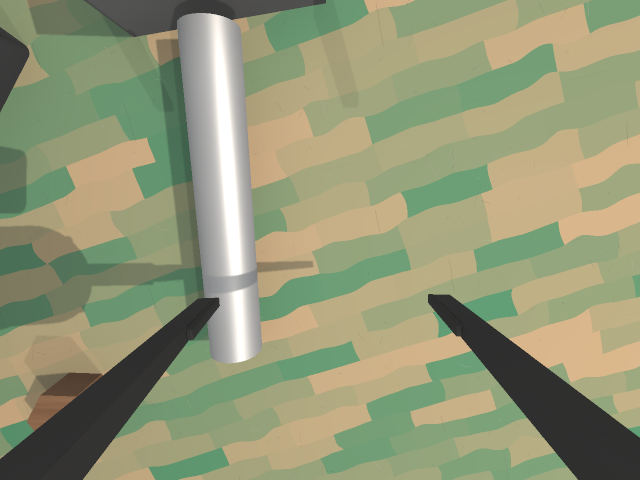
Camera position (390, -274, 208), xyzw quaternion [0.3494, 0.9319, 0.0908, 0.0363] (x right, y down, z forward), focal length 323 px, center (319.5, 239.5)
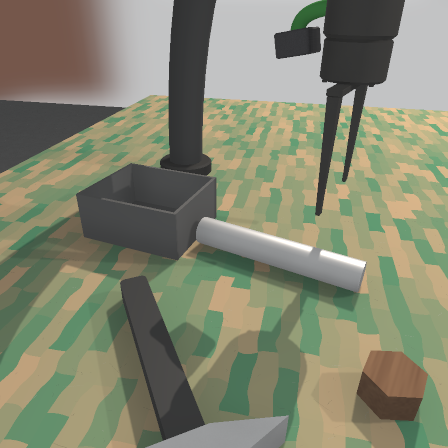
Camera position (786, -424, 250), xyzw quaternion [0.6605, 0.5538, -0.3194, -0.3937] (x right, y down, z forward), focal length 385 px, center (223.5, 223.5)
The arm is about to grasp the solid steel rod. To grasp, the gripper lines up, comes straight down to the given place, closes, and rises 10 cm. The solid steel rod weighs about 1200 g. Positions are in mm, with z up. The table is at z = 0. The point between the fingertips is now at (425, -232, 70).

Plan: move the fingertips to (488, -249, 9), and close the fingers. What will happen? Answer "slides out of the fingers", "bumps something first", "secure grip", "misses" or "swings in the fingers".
swings in the fingers

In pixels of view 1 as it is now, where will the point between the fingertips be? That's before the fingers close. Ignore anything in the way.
(232, 304)

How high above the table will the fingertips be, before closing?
9 mm
